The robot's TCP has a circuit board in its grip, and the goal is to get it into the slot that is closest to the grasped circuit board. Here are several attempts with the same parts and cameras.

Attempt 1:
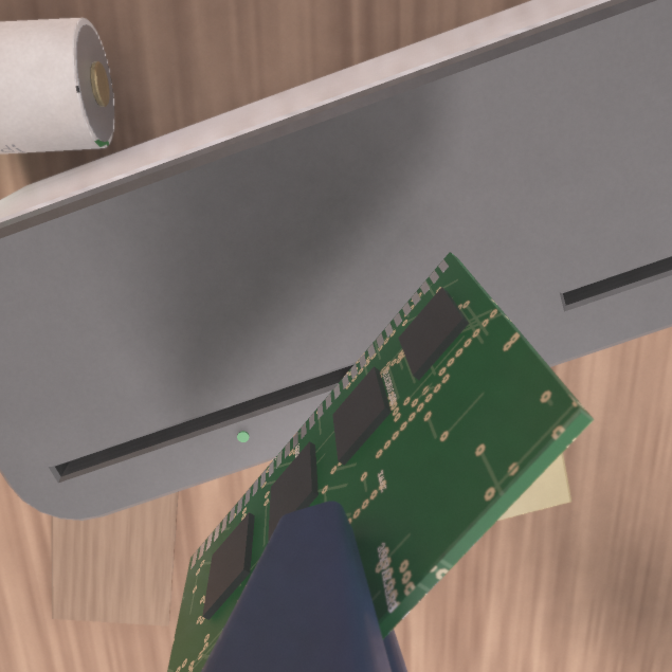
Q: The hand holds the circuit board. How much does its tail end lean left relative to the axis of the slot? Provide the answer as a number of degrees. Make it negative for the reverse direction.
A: -1
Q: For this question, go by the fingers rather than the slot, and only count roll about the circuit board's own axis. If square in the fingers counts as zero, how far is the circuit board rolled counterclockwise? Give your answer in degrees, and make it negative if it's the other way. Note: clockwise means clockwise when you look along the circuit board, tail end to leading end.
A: 32
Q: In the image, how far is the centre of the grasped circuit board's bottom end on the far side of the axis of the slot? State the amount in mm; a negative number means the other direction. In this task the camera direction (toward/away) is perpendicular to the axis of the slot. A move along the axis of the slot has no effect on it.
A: -7.3
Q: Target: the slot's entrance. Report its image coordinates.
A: [232, 413]
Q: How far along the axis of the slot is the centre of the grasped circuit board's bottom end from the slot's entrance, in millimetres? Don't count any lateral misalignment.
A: 11.1 mm

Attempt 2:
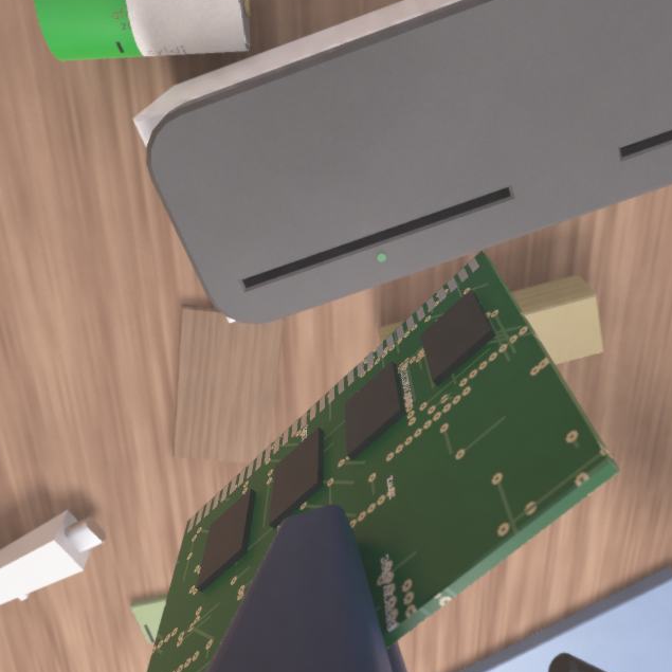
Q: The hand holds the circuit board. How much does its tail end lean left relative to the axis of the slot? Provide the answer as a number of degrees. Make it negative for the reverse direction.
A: 2
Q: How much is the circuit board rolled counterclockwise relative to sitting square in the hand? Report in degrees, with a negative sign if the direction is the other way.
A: 26
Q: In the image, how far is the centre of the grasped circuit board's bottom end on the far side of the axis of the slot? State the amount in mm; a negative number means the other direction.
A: 1.7
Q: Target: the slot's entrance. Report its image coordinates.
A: [375, 239]
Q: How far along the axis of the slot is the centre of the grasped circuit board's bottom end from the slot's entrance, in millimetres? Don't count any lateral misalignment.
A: 62.1 mm

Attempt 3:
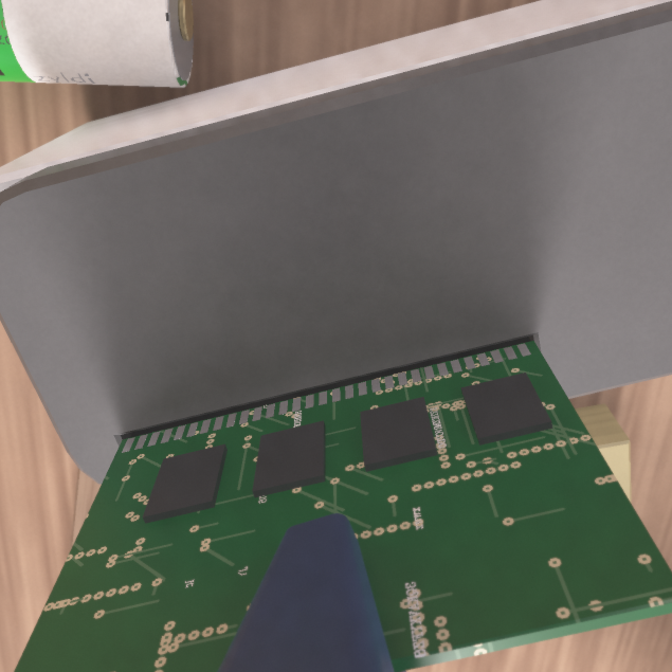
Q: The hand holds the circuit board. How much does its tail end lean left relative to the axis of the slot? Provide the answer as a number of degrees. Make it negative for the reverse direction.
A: 0
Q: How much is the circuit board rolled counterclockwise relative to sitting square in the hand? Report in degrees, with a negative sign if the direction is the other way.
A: -5
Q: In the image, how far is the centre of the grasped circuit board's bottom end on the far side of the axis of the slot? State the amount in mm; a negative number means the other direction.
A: 0.0
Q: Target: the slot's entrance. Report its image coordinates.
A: [325, 394]
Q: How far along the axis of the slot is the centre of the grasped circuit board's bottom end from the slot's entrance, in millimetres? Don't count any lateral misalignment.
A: 0.2 mm

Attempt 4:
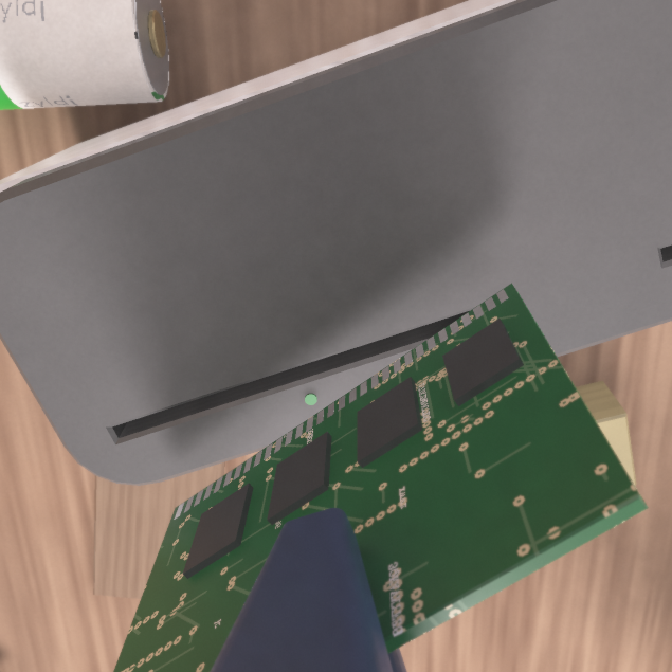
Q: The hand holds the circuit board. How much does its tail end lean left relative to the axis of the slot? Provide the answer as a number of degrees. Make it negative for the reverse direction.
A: 1
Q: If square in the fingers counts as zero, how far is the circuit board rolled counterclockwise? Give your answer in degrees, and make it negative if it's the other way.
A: 18
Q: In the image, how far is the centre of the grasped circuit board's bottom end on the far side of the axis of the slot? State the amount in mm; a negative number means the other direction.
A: 1.9
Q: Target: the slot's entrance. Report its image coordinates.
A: [300, 374]
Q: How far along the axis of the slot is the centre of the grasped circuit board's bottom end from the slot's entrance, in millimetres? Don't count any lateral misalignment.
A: 6.0 mm
